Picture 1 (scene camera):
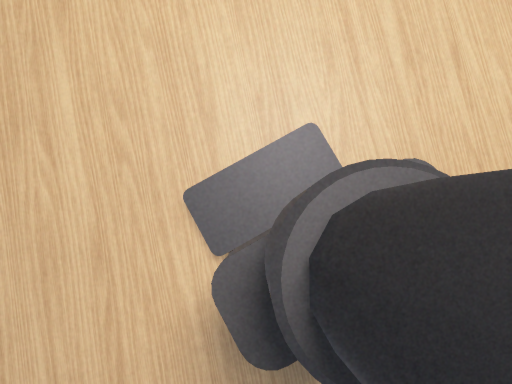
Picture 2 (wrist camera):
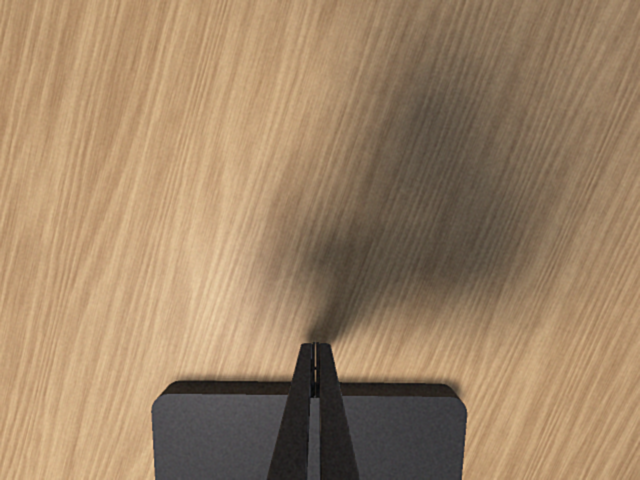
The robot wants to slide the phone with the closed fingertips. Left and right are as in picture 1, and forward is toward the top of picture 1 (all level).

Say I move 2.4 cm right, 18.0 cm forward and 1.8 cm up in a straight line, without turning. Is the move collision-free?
No
